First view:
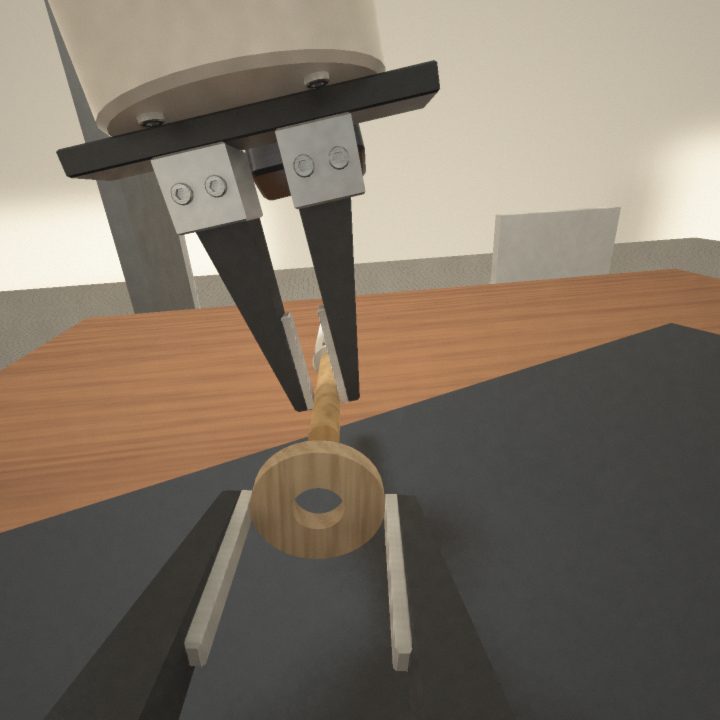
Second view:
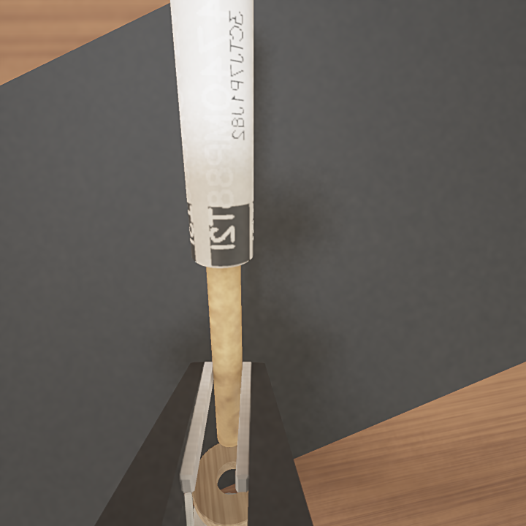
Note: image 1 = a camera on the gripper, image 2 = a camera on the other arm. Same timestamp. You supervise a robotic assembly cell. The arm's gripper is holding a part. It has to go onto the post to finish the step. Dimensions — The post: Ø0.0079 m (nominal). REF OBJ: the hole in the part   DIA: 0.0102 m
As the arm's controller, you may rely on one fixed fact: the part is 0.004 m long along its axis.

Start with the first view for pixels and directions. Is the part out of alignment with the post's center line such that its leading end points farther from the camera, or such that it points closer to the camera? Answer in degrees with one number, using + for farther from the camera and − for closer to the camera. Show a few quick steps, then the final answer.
Leading end at [319, 494]
10 mm back along its center line: [316, 531]
If it were straight, that would be at [316, 529]
The difference has a component of 2.6 px farther from the camera
At about 4.46 px/mm, that's 2.6 / 4.46 = 0.6 mm
Its back end leans asin(0.6 / 10) = 3° that way, so its leading end points closer to the camera
So: -3

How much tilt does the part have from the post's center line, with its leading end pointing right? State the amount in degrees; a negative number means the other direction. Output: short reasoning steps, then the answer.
Leading end at [319, 494]
10 mm back along its center line: [316, 531]
If it were straight, that would be at [316, 529]
The difference has a component of 1.1 px right
At about 5.53 px/mm, that's 1.1 / 5.53 = 0.2 mm
Its back end leans asin(0.2 / 10) = 1° that way, so its leading end points left
So: -1

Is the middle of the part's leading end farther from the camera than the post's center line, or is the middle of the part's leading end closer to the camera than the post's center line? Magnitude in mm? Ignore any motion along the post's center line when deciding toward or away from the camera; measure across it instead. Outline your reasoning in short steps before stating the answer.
The first view: leading end at [319, 494], post at [323, 439]
The second view: leading end at [231, 477], post at [230, 434]
Let g be the gap along the axis, d the offset away from the first view's camera, and s the offset to the right in the first view
s ≈ 0.0 mm
In the first view it looks 11.0 mm out along the axis: 0.5 g + 0.86 d = 11.0
In the second view it looks 12.2 mm out along the axis: 0.62 g - 0.77 d - 0.15 s = 12.2
Solving: g = 20.7 mm, d = 0.8 mm
So: 0.8 mm farther
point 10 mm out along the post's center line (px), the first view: [321, 461]
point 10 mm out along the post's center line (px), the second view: [231, 457]
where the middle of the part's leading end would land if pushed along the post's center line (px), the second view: [230, 433]
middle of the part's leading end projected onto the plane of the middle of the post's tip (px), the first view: [323, 441]

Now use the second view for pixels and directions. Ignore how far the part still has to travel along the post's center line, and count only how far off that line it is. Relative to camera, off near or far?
Far

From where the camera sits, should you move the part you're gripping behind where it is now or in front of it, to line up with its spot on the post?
In front

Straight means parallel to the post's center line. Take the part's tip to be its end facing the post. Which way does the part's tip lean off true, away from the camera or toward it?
Toward

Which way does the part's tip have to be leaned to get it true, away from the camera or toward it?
Away
